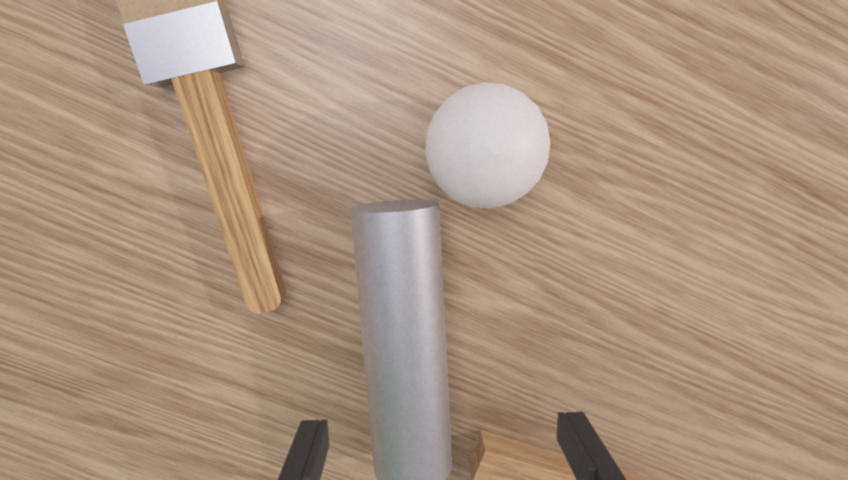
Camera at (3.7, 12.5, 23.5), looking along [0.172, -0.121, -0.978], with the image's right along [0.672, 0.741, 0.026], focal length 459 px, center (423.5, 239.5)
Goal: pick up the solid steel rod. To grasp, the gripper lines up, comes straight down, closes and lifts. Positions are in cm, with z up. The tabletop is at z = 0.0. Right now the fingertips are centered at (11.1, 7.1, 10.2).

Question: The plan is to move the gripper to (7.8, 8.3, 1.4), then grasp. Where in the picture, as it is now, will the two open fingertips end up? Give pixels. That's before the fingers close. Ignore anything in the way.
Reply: (329, 265) and (478, 261)

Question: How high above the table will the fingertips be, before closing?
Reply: 1.4 cm

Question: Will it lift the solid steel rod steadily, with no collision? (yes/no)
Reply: no
